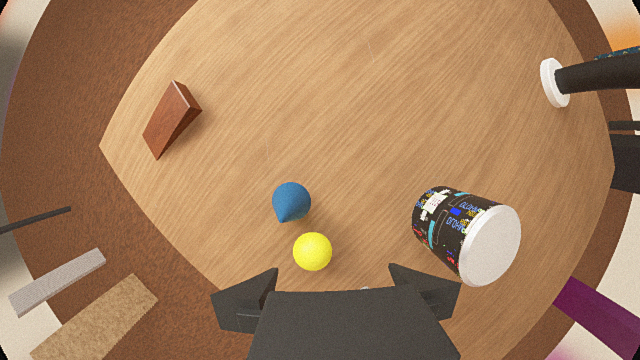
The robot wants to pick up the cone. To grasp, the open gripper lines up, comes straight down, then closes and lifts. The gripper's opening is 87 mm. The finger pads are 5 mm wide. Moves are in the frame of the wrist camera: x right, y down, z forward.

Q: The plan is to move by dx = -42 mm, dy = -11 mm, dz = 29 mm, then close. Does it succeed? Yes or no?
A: No

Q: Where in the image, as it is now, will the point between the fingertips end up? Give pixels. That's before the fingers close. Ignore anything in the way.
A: (285, 244)

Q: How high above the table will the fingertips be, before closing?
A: 52 mm
